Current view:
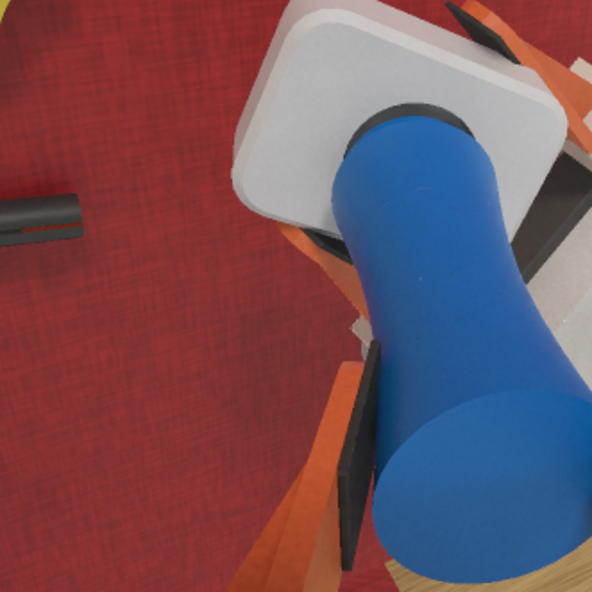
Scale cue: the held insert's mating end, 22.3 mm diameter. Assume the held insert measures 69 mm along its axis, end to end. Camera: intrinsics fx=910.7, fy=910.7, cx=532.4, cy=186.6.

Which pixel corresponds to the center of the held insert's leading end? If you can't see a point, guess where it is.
(410, 176)

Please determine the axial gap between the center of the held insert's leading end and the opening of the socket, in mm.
1.0

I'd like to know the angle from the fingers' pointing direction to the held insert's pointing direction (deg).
15

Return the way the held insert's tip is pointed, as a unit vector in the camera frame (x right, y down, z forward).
[-0.25, -0.47, 0.85]

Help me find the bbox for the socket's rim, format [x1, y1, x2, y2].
[342, 102, 479, 227]

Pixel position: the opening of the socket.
(412, 167)

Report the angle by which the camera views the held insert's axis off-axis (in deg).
28

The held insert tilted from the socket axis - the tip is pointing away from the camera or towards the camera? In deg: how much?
1° towards

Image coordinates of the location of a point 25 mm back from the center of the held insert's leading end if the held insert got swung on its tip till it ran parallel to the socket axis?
(433, 254)

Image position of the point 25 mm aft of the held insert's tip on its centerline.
(434, 257)

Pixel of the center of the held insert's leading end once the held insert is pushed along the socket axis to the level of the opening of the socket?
(409, 173)

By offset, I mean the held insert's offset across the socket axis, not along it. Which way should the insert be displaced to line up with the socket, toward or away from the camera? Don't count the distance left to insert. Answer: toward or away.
toward
